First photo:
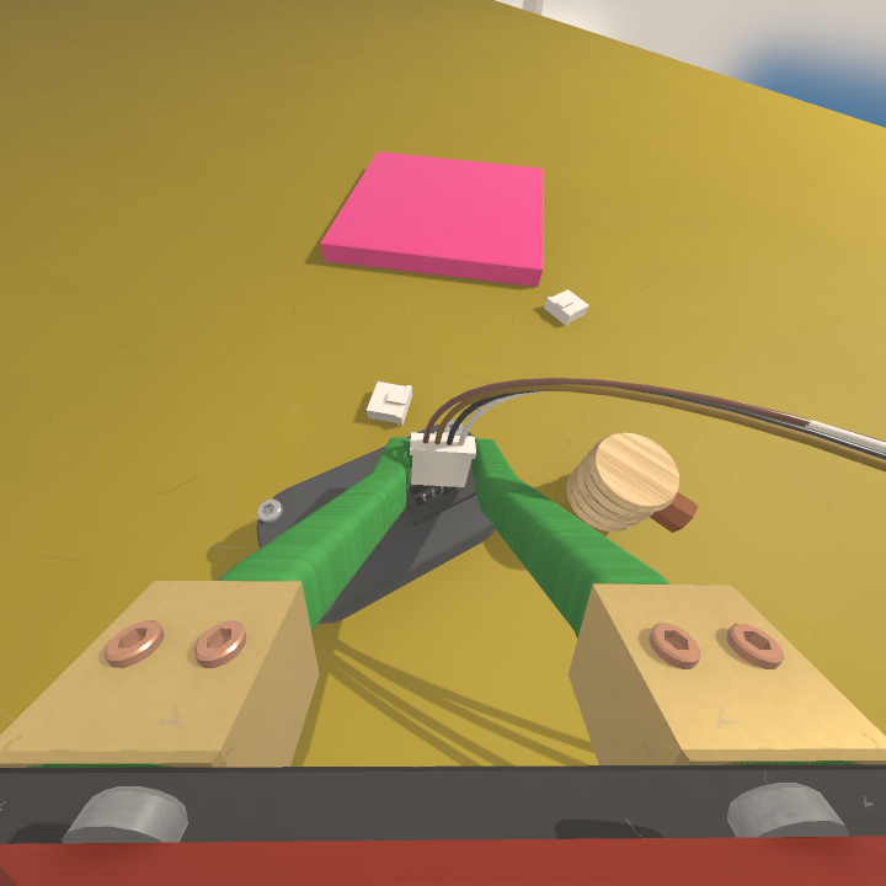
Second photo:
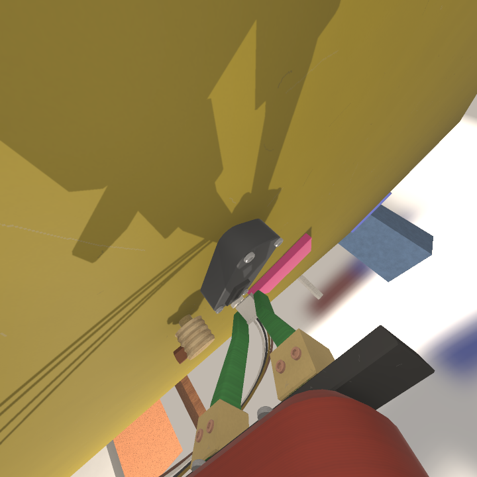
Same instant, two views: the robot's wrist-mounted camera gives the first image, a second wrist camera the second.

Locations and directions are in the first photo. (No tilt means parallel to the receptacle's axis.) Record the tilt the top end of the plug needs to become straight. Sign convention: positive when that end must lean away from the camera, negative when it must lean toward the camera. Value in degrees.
-14°

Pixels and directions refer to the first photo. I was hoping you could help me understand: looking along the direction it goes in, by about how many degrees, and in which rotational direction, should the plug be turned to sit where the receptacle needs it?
28° counterclockwise

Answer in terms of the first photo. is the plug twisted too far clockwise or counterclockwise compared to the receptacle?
clockwise

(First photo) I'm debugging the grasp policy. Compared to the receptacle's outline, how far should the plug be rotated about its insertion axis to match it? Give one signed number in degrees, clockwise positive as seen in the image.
-28°

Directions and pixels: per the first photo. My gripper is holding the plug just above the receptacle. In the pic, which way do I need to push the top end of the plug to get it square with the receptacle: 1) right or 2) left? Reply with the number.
2
